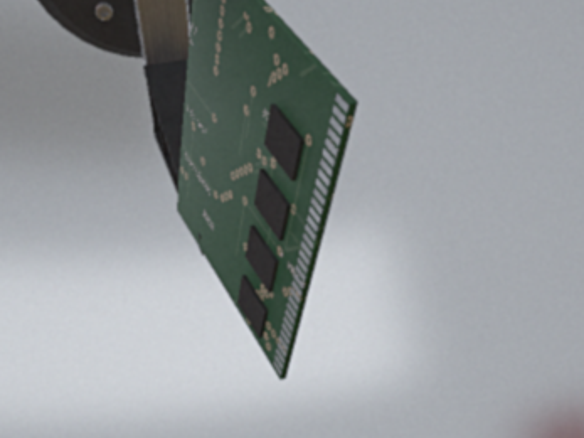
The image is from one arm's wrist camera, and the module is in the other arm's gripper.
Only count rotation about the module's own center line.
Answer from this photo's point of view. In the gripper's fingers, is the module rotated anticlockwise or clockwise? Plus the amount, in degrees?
11° clockwise
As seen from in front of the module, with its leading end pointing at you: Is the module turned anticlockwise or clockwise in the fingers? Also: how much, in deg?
11° clockwise
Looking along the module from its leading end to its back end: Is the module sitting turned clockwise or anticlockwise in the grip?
Clockwise
